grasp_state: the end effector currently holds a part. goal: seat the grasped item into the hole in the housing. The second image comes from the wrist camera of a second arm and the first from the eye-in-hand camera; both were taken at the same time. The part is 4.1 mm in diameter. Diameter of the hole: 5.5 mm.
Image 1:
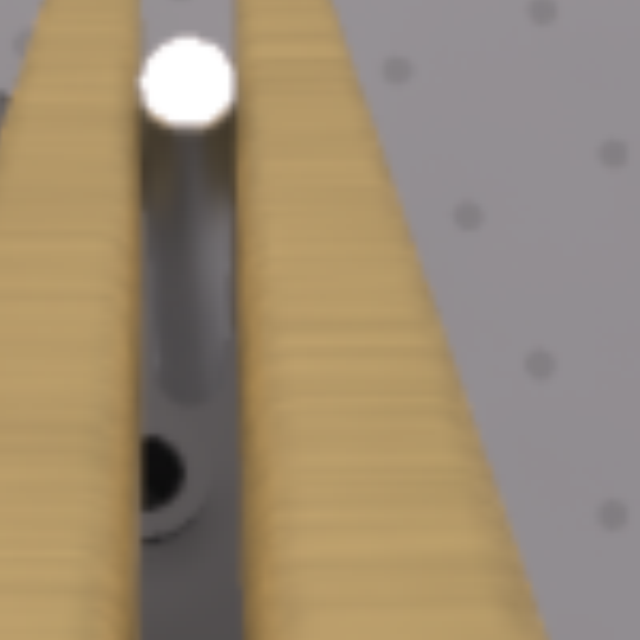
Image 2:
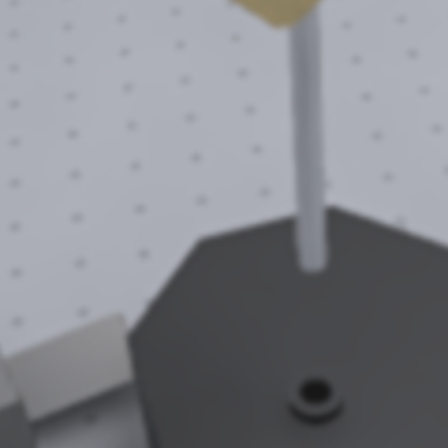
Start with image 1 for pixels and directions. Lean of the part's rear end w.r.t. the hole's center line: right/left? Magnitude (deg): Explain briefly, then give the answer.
Tip at [189, 374]
50 mm back along its center line: [188, 166]
If it were straight, that would be at [296, 136]
The difference has a component of 107.2 px left
At about 22.18 px/mm, that's 107.2 / 22.18 = 4.8 mm
Its rear end leans asin(4.8 / 50) = 6° that way, so its tip points right
Answer: Left, 6°
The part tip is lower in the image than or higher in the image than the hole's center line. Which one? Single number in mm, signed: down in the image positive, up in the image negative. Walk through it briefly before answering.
Tip at [189, 374], hole at [145, 472]
Gap along the axis ≈ 31.6 mm
Pushed straight in, it lands at [146, 470]
Its miss has a component of 1.6 px up in the image
Scale that way ≈ 14.06 px/mm
Offset = 1.6 / 14.06 = 0.1 mm
Answer: -0.1
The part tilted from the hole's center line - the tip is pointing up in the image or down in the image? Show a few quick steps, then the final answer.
Tip at [189, 374]
50 mm back along its center line: [188, 166]
If it were straight, that would be at [296, 136]
The difference has a component of 31.5 px down in the image
At about 21.28 px/mm, that's 31.5 / 21.28 = 1.5 mm
Its rear end leans asin(1.5 / 50) = 2° that way, so its tip points up in the image
Answer: Up
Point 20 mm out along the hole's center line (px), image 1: [171, 414]
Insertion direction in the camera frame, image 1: [-0.10, 0.44, 0.89]
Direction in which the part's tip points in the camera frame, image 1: [-0.01, 0.42, 0.91]
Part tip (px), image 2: [312, 263]
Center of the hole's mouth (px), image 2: [316, 391]
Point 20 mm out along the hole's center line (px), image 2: [313, 313]
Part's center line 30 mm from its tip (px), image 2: [306, 95]
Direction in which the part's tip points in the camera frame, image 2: [0.03, 0.64, 0.77]
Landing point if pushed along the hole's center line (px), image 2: [316, 392]
